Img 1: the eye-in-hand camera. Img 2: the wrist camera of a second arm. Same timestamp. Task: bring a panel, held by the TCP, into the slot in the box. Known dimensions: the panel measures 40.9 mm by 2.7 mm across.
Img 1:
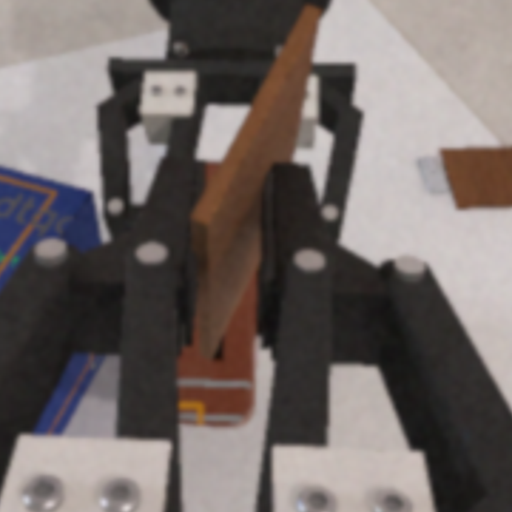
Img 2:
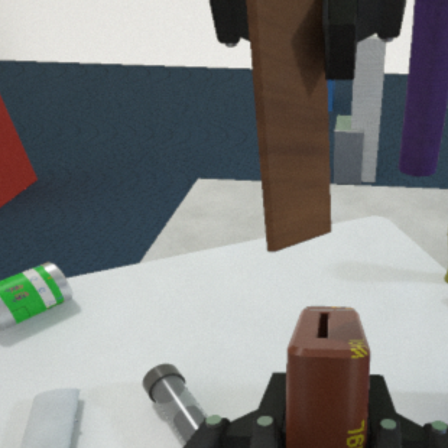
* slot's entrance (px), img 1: (220, 281)
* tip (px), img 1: (243, 280)
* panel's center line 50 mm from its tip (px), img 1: (251, 202)
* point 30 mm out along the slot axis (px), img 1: (213, 260)
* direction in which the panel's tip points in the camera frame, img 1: [-0.04, 0.46, 0.89]
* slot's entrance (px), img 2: (323, 323)
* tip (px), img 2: (303, 241)
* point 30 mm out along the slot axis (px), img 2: (325, 231)
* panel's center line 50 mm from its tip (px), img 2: (293, 63)
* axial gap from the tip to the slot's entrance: 27 mm
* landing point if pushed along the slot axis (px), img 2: (302, 320)
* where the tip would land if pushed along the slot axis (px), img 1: (247, 296)

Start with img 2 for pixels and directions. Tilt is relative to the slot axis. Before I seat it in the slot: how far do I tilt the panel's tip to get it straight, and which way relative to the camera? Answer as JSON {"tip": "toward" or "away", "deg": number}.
{"tip": "toward", "deg": 7.4}

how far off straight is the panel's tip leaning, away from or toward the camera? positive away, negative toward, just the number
+7.4°

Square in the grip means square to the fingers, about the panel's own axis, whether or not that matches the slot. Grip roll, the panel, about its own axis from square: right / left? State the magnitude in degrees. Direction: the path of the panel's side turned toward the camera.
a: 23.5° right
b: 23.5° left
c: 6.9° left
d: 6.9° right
b

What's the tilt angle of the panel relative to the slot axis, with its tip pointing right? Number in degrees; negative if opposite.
+3.5

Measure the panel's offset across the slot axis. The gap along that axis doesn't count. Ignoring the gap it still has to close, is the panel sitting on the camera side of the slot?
No

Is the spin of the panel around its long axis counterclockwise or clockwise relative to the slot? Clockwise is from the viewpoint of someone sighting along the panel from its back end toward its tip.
clockwise

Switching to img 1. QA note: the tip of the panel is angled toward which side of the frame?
Left

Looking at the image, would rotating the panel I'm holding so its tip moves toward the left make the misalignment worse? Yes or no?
Yes

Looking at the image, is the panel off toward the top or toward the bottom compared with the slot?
It's off toward the bottom of the image.

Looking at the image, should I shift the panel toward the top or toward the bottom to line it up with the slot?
Shift it toward the top of the image.
